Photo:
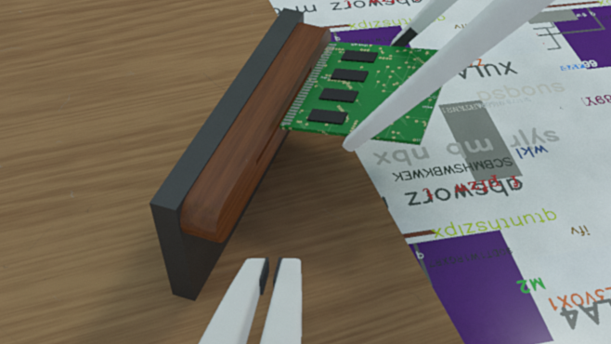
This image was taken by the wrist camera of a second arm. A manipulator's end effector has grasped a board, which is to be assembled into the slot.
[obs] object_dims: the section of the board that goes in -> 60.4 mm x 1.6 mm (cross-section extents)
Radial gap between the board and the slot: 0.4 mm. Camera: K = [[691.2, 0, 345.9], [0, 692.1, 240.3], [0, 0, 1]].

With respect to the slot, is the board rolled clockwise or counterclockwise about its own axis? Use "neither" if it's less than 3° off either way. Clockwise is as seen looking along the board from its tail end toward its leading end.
neither
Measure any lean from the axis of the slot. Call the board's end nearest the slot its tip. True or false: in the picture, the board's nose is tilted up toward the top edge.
False
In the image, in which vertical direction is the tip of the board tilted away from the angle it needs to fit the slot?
Down
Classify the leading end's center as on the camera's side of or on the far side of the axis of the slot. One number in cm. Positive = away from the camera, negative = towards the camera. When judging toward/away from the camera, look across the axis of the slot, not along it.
1.79
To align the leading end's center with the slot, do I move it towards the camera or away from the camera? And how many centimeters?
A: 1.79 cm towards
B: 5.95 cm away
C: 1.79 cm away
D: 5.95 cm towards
A
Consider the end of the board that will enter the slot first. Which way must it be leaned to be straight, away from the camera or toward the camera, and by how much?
Toward the camera, 7°
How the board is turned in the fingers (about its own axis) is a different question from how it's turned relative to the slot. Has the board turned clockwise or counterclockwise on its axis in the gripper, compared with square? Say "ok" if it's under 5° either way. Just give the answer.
ok
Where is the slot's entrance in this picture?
(285, 112)
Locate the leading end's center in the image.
(306, 82)
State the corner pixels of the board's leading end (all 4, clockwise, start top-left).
(328, 42), (329, 45), (280, 127), (279, 124)
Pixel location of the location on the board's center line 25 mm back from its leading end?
(363, 87)
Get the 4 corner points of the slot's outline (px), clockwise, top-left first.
(311, 65), (311, 70), (256, 165), (256, 160)
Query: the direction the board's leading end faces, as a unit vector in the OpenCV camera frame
[-0.94, -0.15, 0.29]
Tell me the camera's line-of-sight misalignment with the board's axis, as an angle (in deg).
68
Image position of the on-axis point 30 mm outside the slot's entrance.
(358, 130)
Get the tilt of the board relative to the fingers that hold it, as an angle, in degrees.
46
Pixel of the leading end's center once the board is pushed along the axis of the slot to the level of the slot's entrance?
(305, 82)
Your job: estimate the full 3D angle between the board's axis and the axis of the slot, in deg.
10
